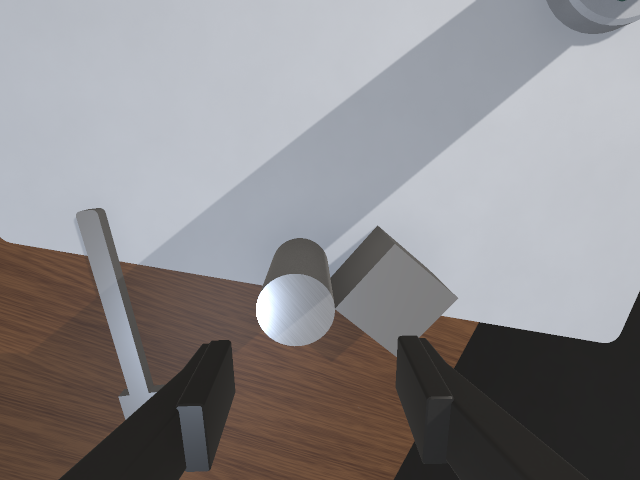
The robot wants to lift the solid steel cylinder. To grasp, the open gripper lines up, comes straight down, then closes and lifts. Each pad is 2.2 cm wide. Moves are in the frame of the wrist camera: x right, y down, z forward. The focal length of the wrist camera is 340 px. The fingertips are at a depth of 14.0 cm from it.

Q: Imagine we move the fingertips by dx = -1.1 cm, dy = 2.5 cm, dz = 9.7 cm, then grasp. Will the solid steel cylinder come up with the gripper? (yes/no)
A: no
